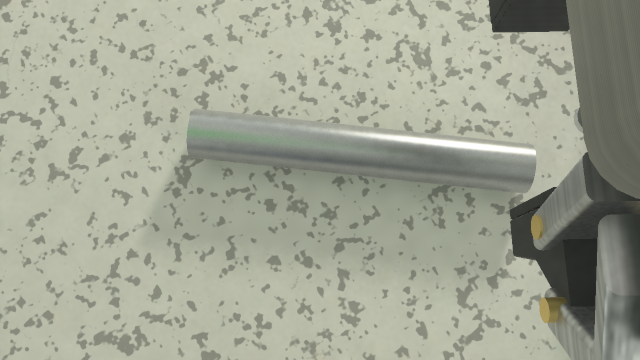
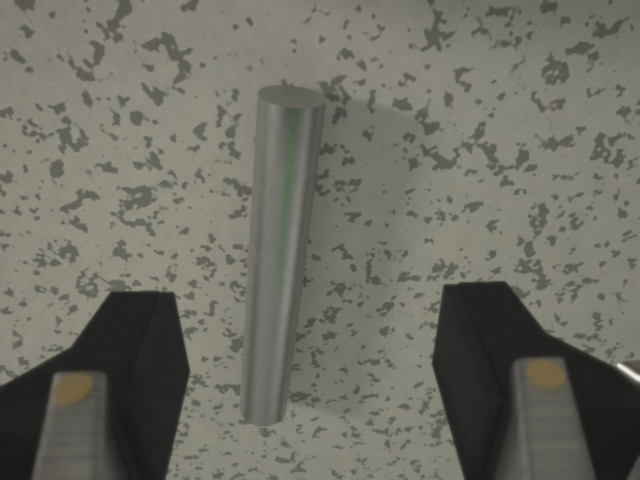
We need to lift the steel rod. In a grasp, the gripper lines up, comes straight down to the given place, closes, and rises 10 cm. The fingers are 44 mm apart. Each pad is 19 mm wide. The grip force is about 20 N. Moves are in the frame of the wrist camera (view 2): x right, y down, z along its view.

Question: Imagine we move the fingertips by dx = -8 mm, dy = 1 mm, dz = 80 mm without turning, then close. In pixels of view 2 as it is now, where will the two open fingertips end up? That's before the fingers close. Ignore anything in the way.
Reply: [223, 292] and [358, 289]

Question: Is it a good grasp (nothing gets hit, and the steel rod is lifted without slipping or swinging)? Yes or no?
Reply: Yes

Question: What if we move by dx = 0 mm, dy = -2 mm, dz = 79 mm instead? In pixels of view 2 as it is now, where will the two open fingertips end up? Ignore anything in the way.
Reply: [246, 284] and [382, 281]

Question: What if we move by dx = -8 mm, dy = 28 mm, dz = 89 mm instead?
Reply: [227, 369] and [356, 365]

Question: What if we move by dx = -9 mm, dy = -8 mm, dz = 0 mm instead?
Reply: [131, 285] and [384, 278]
